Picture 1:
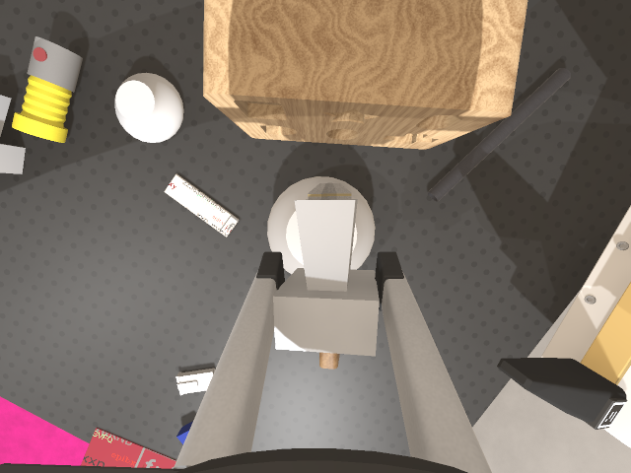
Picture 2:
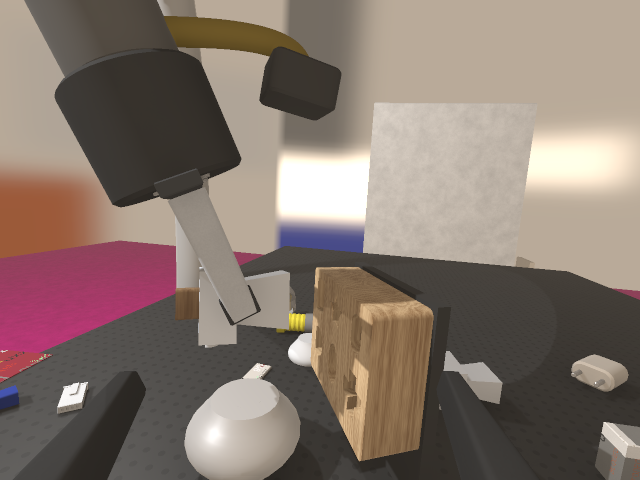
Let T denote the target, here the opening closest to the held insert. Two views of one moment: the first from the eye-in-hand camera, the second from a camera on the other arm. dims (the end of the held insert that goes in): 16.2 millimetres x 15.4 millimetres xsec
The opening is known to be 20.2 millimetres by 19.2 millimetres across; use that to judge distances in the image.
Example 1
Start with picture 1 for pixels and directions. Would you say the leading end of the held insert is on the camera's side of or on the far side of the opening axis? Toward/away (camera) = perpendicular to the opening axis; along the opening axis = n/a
Camera's side
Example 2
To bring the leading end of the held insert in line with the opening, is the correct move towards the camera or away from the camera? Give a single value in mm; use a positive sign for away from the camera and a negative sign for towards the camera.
+9
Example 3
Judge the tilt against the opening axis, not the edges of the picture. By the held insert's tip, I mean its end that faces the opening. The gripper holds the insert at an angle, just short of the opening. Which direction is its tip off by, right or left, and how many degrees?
Left, 4 degrees
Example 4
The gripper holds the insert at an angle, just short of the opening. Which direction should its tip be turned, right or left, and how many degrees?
Right, 4 degrees
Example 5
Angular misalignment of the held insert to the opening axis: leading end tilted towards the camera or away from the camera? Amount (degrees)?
0 deg
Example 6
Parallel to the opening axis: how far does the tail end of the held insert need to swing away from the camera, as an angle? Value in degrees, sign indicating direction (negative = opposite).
0
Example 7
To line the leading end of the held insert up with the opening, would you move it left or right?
Right
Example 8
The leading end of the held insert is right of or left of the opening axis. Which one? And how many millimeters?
6 mm left
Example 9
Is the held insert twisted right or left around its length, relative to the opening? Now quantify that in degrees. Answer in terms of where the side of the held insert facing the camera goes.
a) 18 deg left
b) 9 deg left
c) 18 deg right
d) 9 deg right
b
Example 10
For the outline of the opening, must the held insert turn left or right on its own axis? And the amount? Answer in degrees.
9 deg right
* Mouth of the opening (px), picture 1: [350, 117]
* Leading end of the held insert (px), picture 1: [330, 183]
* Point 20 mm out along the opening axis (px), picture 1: [346, 169]
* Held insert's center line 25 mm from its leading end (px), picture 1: [330, 248]
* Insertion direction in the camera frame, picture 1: [0.06, -0.99, -0.14]
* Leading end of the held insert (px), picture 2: [294, 298]
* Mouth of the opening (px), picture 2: [335, 311]
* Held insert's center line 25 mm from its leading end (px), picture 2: [255, 300]
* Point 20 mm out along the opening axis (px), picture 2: [305, 313]
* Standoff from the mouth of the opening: 26 mm
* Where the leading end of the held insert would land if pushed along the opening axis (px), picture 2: [333, 296]
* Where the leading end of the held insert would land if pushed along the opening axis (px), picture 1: [335, 110]
